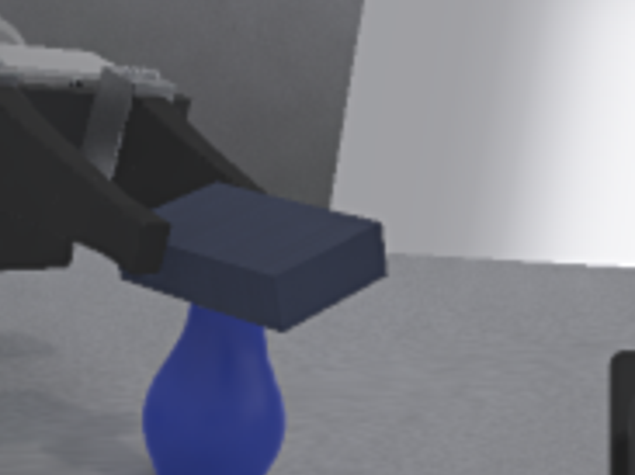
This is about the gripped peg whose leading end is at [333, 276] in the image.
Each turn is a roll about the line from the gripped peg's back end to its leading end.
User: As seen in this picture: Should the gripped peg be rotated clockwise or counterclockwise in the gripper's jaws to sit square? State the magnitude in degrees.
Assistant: 18.8 degrees clockwise
